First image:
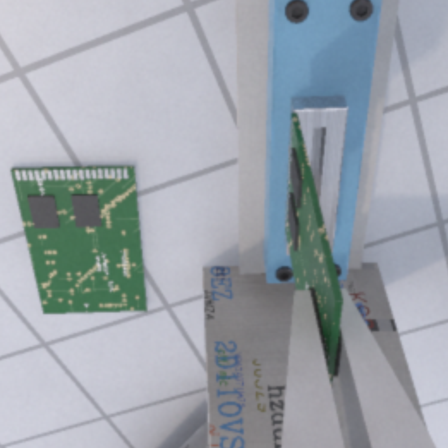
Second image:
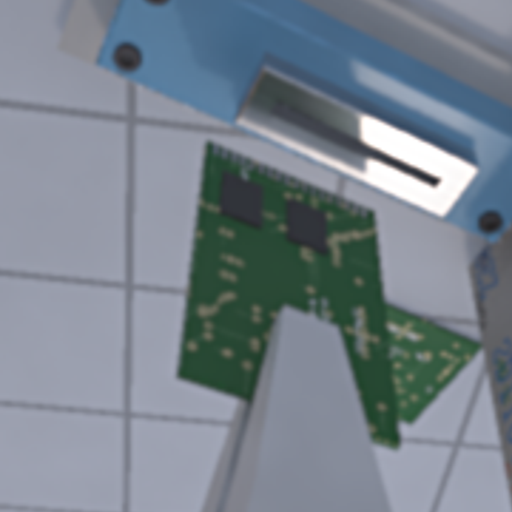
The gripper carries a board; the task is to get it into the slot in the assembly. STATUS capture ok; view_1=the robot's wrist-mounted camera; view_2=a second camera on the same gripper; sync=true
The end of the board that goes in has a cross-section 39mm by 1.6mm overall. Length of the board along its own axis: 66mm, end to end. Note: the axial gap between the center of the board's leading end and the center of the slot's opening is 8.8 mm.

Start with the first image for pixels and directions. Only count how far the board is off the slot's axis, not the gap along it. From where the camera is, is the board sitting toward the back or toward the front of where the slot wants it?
front

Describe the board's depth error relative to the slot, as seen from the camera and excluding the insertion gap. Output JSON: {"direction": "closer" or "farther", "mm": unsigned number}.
{"direction": "closer", "mm": 13}

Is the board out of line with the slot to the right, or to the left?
left

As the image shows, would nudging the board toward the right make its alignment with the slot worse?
No

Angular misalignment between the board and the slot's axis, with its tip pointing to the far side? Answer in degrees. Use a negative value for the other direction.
-1
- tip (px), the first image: x=290, y=174
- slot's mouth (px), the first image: x=315, y=188
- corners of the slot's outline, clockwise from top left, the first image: x=313, y=127, x=326, y=127, x=316, y=241, x=305, y=241
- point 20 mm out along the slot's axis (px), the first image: x=325, y=232
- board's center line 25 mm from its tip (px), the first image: x=303, y=235
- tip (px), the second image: x=292, y=178
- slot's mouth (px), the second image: x=359, y=146
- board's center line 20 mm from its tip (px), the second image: x=292, y=236
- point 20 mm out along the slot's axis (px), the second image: x=362, y=200
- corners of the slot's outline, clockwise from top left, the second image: x=276, y=100, x=444, y=178, x=435, y=190, x=269, y=113
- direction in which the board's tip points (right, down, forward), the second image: [-0.04, -0.66, 0.75]
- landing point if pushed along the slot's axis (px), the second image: x=293, y=156
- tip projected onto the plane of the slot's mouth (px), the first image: x=287, y=156
